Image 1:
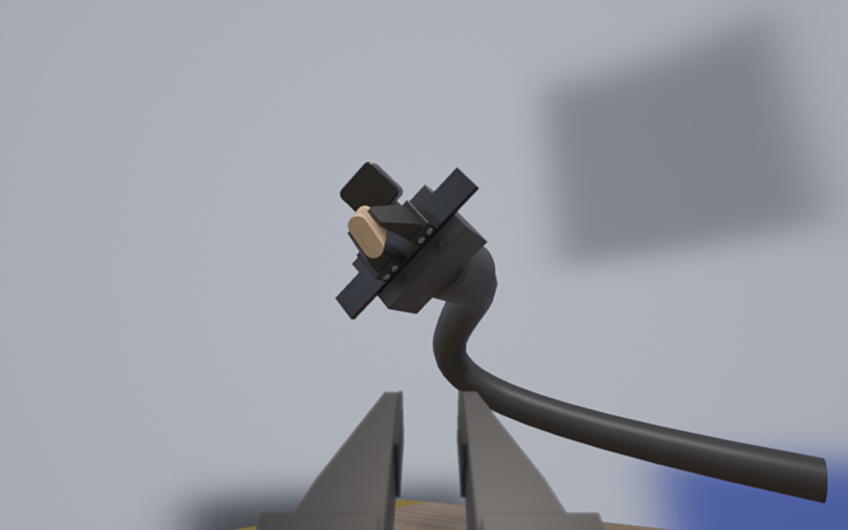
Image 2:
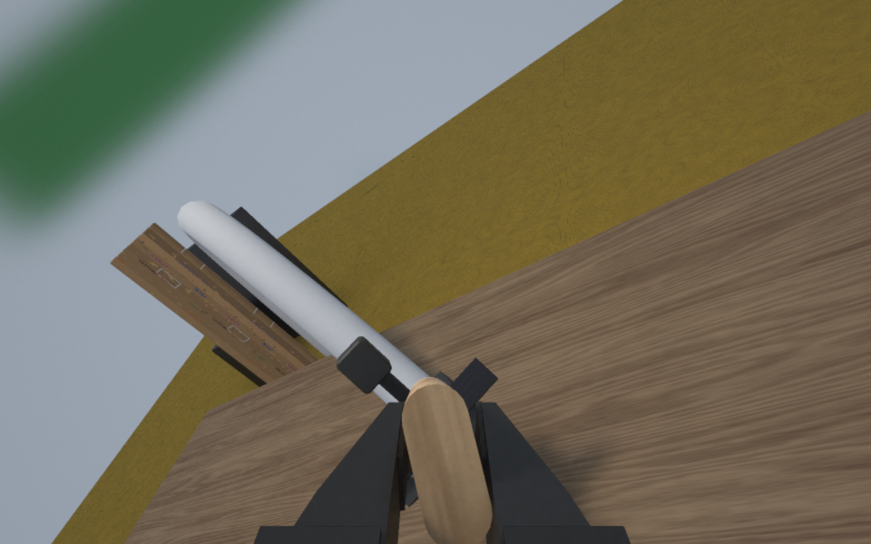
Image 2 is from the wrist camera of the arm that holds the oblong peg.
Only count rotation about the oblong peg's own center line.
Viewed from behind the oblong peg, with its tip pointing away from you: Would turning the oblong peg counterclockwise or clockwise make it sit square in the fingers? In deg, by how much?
Clockwise, 14°

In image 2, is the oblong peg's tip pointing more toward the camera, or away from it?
Away
